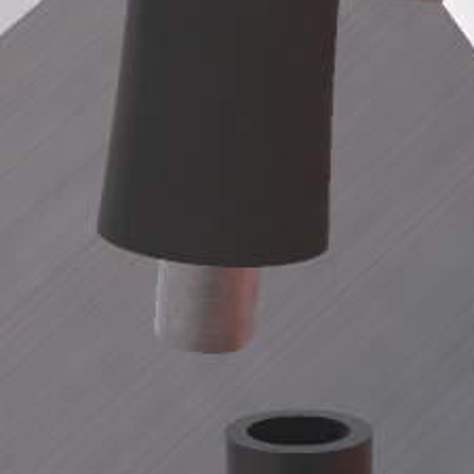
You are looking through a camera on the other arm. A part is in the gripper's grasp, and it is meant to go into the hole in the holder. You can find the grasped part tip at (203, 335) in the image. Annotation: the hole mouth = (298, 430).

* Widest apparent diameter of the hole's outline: 104 px
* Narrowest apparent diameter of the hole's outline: 30 px
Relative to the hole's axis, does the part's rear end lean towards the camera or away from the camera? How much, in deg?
Towards, 9°
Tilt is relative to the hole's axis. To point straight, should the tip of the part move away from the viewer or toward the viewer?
toward
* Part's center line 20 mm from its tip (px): (226, 83)
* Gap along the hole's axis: 7 mm
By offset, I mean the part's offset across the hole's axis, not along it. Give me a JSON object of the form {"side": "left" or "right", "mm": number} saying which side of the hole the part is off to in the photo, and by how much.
{"side": "left", "mm": 7}
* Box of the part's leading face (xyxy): [154, 316, 253, 354]
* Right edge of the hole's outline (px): (350, 429)
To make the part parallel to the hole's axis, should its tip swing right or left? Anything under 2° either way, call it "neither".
Right
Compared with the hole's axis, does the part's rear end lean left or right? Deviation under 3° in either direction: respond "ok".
Right
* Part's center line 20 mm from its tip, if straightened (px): (197, 77)
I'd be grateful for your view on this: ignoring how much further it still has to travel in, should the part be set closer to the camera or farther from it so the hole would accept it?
closer
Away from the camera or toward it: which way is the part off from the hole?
away
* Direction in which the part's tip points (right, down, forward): [-0.06, 0.88, 0.46]
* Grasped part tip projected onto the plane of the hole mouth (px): (205, 422)
